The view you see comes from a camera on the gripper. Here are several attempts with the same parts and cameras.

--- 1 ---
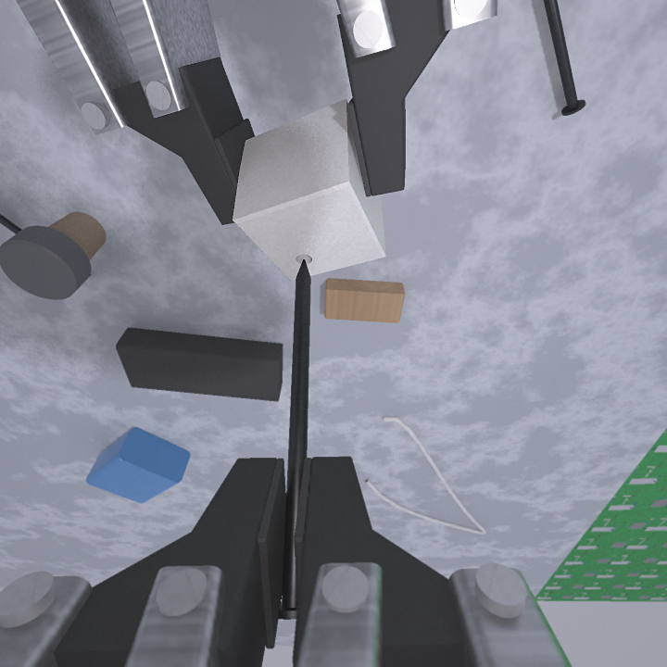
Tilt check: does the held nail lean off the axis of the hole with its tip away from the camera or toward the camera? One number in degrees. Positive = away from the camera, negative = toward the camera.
0
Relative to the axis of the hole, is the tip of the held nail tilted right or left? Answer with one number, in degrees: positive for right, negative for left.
0

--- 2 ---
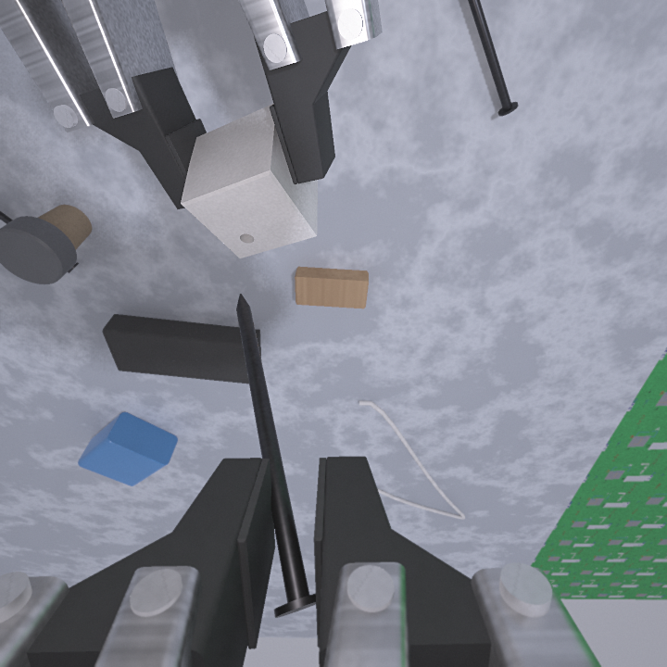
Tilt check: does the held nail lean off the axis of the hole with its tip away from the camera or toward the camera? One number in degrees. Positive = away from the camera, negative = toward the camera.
16
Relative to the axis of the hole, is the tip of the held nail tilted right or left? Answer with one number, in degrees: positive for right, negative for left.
-12
